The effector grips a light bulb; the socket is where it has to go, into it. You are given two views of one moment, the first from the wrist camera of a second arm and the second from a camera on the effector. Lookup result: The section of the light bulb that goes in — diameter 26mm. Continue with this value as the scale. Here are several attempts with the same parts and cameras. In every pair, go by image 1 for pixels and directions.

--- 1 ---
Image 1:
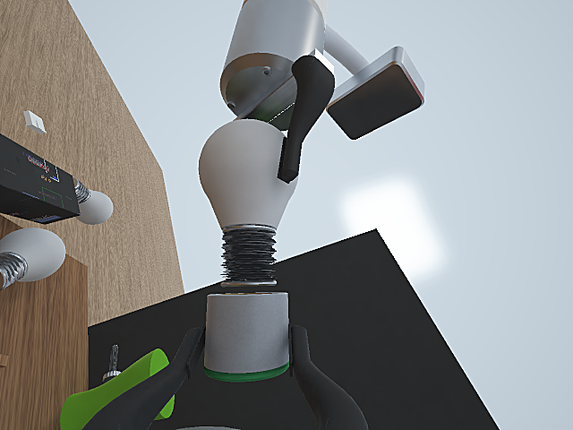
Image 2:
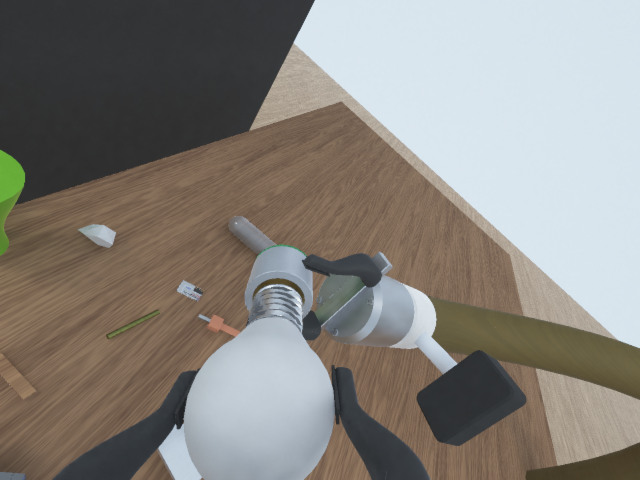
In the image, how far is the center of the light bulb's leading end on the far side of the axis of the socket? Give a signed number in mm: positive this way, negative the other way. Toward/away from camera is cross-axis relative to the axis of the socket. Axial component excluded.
0.1
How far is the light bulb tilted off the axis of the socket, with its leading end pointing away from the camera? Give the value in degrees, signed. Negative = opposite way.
0
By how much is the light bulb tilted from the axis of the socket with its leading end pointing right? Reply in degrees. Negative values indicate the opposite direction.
0

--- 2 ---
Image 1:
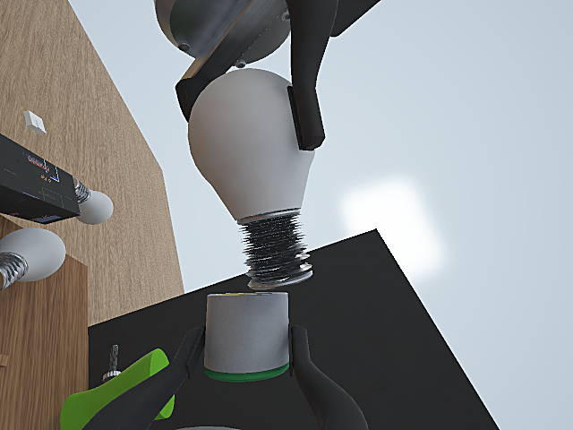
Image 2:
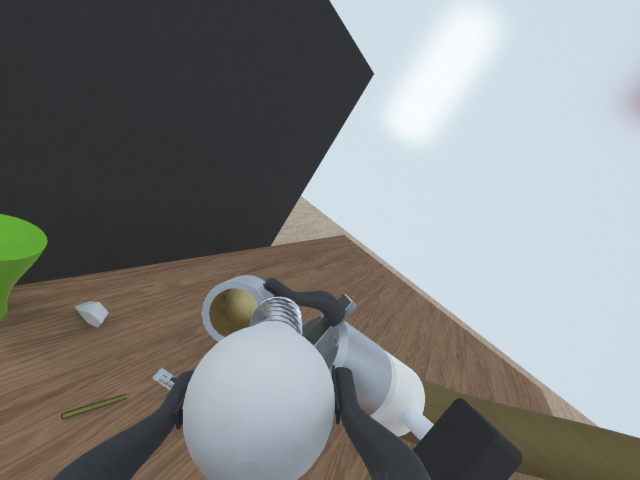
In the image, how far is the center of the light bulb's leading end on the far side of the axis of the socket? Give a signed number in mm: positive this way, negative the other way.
-20.1
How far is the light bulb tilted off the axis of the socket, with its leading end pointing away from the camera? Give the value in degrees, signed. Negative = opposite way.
11
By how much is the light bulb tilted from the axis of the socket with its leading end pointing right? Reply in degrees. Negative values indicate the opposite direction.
11
